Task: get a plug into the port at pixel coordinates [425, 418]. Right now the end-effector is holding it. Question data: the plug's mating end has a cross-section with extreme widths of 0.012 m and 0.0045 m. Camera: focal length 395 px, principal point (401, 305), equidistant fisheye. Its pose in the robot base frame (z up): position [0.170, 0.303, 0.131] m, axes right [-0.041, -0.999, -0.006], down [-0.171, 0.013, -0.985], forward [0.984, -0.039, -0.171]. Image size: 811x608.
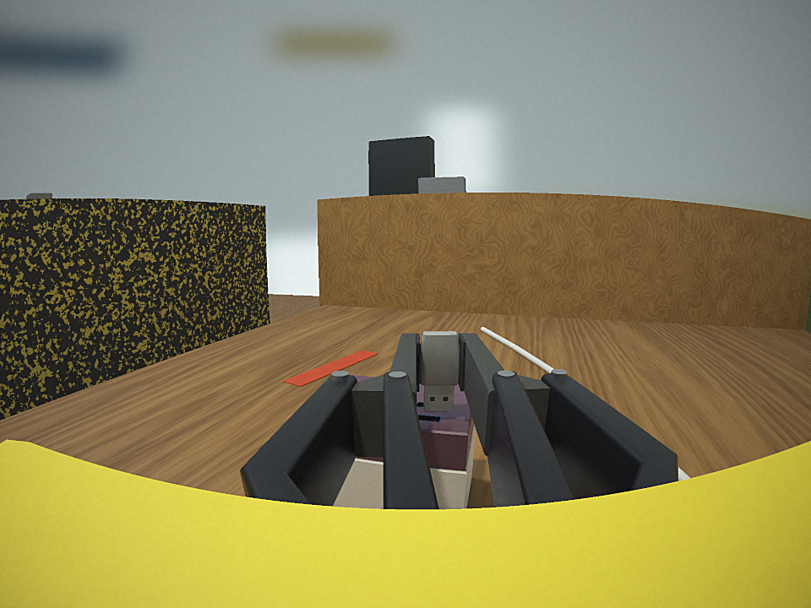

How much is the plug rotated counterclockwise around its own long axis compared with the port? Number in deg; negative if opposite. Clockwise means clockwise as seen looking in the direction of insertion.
12

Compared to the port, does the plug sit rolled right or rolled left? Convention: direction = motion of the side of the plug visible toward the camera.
right

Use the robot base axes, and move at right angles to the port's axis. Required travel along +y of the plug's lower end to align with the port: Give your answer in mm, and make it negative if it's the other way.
5.3

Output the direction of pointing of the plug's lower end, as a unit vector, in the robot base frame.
[0.00, 0.00, -1.00]

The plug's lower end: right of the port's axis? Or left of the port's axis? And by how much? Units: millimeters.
5.4 mm right

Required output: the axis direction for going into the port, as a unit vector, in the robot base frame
[0.00, 0.00, -1.00]

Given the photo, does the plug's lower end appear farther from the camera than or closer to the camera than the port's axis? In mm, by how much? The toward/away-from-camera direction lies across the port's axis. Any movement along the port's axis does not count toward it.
0.0 mm
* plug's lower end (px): (438, 409)
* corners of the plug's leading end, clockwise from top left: (423, 407), (452, 407), (453, 411), (423, 411)
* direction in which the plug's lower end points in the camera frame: [0.01, 0.99, 0.17]
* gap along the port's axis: 4.2 mm
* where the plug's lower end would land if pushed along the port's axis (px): (438, 418)
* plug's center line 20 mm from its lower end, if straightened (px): (439, 363)
